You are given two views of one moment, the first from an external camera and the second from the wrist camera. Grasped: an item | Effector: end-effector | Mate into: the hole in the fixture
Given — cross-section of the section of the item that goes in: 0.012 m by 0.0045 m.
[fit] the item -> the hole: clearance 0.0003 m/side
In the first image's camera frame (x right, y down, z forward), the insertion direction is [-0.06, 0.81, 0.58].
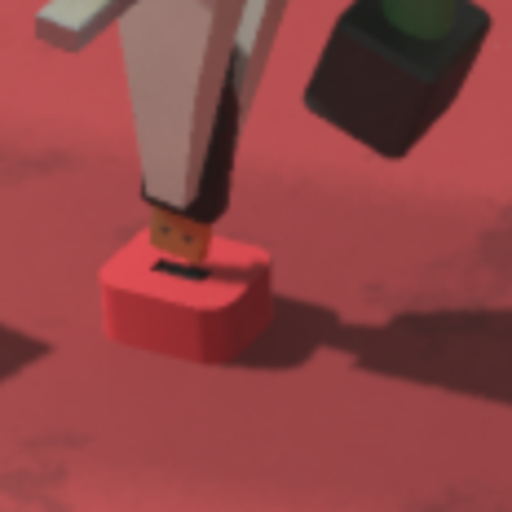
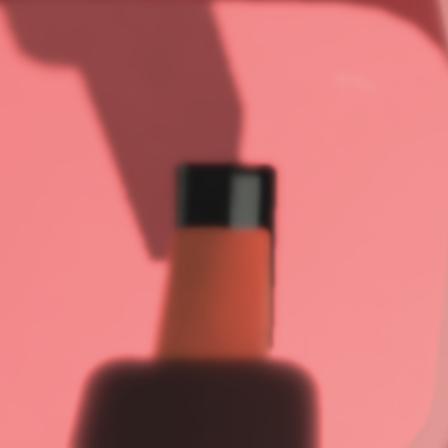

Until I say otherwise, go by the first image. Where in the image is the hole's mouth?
[181, 270]
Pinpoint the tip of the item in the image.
[178, 250]
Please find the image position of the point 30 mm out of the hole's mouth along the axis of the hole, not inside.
[170, 148]
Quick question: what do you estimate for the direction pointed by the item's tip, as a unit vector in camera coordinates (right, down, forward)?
[-0.22, 0.76, 0.61]
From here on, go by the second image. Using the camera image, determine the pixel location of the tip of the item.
[221, 338]
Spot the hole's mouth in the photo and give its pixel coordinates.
[225, 261]
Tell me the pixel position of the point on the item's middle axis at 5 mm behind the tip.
[214, 411]
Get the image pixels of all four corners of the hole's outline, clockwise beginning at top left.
[173, 160], [279, 162], [273, 354], [175, 352]
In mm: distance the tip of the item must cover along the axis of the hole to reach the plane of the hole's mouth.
4.9 mm
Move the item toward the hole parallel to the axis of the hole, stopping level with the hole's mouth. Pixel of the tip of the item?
[225, 263]
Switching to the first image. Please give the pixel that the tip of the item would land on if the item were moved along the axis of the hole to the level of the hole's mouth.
[180, 270]
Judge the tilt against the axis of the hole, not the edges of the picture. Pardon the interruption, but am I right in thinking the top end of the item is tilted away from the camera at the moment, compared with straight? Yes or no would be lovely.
No
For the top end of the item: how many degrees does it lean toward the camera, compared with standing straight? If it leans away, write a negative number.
+5°
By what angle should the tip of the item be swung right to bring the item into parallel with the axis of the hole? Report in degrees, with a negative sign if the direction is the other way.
9
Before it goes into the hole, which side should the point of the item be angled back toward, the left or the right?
It should be angled back toward the right.
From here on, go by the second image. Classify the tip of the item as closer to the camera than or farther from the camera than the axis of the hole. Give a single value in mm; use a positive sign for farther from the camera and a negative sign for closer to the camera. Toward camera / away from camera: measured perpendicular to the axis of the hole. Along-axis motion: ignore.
0.1
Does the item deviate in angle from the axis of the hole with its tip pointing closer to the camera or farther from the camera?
Farther
